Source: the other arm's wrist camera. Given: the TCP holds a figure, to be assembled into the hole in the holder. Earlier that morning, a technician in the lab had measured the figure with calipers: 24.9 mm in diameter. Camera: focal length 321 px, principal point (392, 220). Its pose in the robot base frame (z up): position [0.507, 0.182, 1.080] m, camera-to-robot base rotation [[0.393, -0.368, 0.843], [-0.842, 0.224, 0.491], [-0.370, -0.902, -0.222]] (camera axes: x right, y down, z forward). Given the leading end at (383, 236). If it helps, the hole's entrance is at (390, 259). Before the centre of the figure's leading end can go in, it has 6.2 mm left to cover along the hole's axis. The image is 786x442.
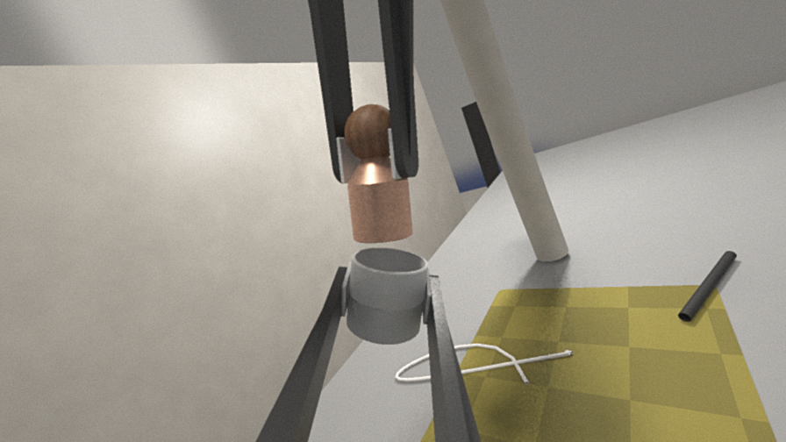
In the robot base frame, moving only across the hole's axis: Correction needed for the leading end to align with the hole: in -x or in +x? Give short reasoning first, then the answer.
Move right ≈ 3.8 mm, along [0.36, -0.81, -0.47]
Move away from the camera ≈ -9.3 mm, along [0.91, 0.42, -0.03]
x: 3.8 × 0.36 + -9.3 × 0.91 = -7.1 mm
So: -x

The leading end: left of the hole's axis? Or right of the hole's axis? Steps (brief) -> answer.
Leading end at (383, 236), hole at (390, 259)
Gap along the axis ≈ 6.2 mm
Pushed straight in, it lands at (381, 250)
Its miss has a component of 9.3 px left
Scale that way ≈ 2.45 px/mm
Offset = 9.3 / 2.45 = 3.8 mm
So: Left

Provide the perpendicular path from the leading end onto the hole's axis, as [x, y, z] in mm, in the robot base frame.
[-7.1, -7.0, -1.5]

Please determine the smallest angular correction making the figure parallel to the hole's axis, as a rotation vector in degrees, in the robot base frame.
[12, 2, -2]

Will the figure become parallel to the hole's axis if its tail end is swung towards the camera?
Yes

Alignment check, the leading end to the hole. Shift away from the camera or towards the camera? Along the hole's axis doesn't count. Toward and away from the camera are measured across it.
Towards

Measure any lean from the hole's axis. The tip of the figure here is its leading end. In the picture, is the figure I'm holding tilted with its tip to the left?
No

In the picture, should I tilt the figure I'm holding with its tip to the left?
Yes

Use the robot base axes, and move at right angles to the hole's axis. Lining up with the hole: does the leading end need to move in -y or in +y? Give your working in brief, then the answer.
Move right ≈ 3.8 mm, along [0.36, -0.81, -0.47]
Move away from the camera ≈ -9.3 mm, along [0.91, 0.42, -0.03]
y: 3.8 × -0.81 + -9.3 × 0.42 = -7.0 mm
So: -y
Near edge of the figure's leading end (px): (381, 242)
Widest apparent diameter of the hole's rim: 71 px
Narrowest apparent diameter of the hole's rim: 23 px
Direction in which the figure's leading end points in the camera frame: [0.09, 0.99, 0.14]
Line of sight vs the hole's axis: 71 degrees
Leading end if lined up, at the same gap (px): (391, 243)
